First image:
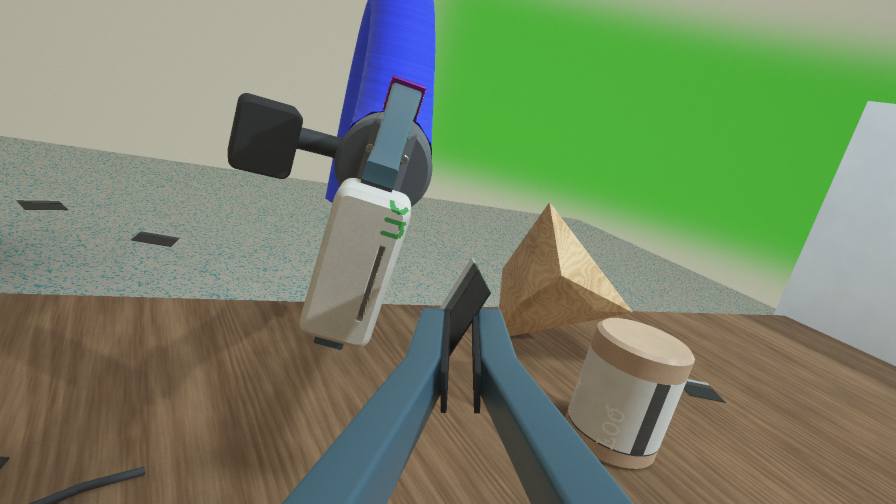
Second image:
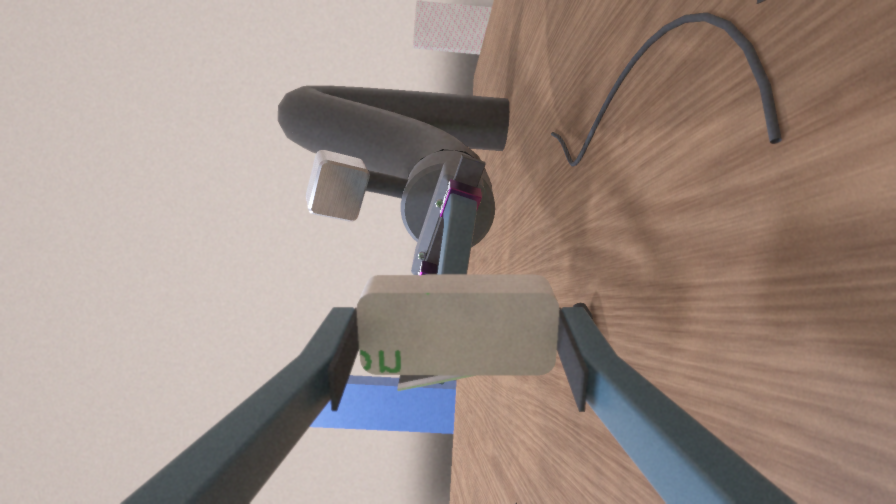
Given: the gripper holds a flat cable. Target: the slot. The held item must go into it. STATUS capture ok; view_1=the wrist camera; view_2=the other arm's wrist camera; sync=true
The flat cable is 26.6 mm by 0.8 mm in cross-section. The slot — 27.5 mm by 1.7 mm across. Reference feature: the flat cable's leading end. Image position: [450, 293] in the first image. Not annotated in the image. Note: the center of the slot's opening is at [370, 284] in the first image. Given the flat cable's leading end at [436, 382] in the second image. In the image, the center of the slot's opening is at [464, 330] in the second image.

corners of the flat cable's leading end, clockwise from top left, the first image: [470, 258], [473, 259], [430, 327], [428, 326]
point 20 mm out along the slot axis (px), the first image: [364, 311]
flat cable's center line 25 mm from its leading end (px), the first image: [463, 331]
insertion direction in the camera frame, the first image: [-0.05, -0.34, 0.94]
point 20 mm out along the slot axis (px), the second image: [463, 304]
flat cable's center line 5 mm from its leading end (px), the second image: [436, 375]
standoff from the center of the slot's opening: 10.1 mm
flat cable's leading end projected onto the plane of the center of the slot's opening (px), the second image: [435, 399]
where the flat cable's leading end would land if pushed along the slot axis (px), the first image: [448, 281]

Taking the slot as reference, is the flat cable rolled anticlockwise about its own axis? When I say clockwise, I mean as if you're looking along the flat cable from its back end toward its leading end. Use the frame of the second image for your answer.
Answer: no

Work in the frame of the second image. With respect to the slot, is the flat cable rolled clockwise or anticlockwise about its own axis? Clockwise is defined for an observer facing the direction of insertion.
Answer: clockwise

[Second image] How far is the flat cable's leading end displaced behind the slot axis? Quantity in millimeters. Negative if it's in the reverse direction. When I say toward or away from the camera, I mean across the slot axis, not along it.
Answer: 24.2

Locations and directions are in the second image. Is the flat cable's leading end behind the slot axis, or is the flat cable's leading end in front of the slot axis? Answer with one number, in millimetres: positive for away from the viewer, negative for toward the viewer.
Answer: 24.2

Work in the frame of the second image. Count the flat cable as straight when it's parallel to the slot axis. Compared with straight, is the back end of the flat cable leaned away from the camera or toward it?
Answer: Away from the camera

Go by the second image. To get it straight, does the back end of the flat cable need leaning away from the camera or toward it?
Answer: Toward the camera

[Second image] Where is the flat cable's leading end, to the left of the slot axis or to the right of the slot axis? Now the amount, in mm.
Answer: left, 8.3 mm

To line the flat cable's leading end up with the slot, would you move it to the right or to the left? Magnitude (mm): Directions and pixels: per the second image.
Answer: right, 8.3 mm

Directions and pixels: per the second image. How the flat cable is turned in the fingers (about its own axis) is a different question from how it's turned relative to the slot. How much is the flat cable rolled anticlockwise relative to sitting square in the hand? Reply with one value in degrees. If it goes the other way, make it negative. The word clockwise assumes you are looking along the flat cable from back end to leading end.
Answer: -31

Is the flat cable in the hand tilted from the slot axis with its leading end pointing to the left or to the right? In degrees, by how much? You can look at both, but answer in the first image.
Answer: left, 5°
